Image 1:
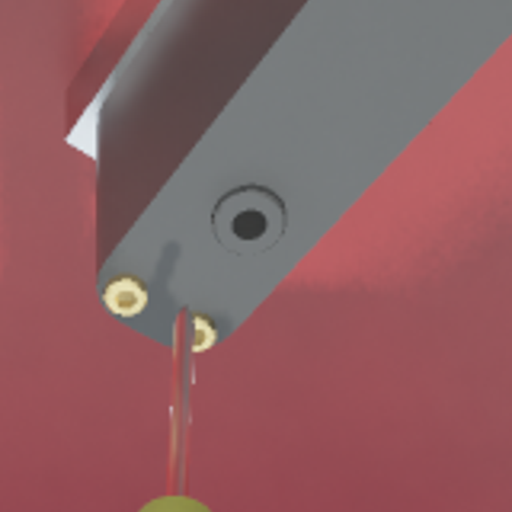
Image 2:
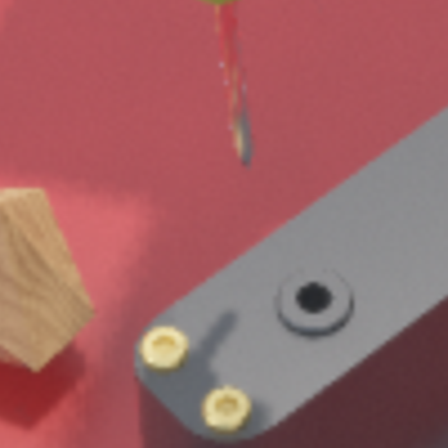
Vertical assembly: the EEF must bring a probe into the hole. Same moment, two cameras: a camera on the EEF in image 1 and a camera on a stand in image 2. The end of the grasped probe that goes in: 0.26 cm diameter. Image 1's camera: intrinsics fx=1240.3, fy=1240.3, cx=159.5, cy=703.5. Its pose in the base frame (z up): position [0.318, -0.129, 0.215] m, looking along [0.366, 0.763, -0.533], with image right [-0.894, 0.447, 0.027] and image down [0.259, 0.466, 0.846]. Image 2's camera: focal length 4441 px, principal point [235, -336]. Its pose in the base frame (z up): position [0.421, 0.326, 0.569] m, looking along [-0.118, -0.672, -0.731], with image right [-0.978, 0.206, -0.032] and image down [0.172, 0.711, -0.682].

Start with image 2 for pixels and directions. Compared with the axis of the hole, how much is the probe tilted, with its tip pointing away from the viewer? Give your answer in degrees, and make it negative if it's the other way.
-3

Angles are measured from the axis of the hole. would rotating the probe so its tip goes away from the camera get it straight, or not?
yes

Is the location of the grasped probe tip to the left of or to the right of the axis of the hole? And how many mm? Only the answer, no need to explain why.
8 mm left

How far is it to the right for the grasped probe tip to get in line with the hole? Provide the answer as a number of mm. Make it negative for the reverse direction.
8

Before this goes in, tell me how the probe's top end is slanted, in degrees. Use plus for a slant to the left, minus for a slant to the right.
+3°

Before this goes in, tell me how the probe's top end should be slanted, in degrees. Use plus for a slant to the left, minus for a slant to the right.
-3°

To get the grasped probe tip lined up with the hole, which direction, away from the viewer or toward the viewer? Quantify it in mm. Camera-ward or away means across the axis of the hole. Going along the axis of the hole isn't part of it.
7 mm toward
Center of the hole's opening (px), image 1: [249, 225]
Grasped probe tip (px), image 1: [185, 304]
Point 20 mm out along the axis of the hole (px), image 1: [259, 320]
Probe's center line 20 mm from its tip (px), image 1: [180, 410]
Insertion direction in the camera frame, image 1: [-0.03, -0.85, 0.53]
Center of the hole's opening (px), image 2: [314, 298]
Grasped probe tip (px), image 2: [246, 169]
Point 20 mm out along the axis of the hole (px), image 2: [311, 211]
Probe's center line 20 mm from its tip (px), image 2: [233, 72]
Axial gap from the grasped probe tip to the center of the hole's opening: 21 mm
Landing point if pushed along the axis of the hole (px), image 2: [251, 261]
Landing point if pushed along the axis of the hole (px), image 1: [180, 201]

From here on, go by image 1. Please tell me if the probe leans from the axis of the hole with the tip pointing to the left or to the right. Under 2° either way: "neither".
Right

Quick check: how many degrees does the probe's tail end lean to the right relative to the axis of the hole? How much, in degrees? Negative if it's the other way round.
-4
